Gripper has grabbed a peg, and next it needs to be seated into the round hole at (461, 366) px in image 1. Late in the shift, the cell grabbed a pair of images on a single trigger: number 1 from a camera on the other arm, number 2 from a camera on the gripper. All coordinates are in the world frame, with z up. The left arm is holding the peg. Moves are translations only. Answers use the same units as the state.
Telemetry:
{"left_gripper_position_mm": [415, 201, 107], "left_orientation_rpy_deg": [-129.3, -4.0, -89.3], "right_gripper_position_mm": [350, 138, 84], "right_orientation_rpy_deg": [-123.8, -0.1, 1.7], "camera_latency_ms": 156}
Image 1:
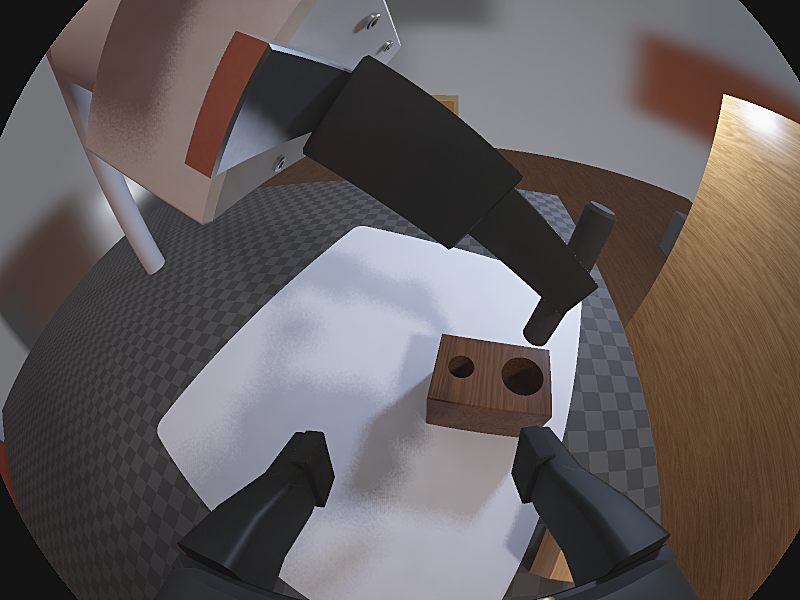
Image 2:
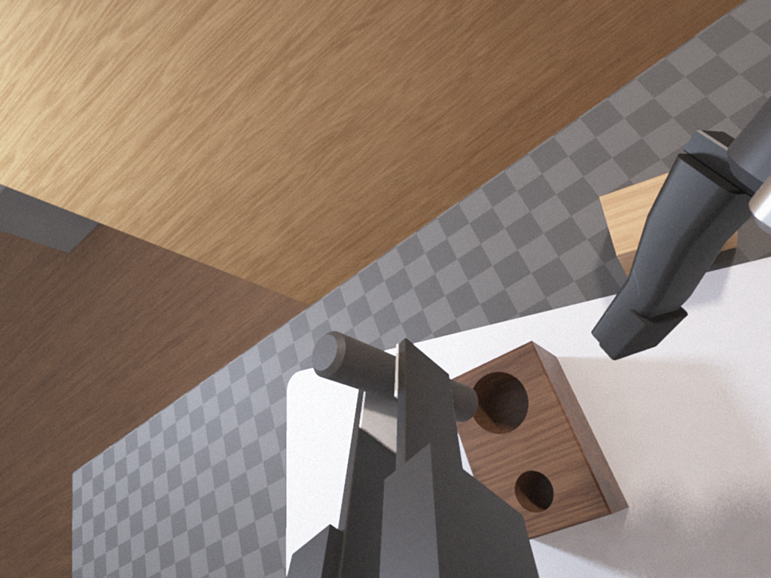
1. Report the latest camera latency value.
156 ms
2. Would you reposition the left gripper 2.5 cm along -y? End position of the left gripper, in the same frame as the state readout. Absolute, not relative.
[415, 176, 107]
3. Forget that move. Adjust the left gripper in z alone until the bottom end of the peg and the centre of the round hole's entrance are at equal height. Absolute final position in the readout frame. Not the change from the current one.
[415, 201, 75]
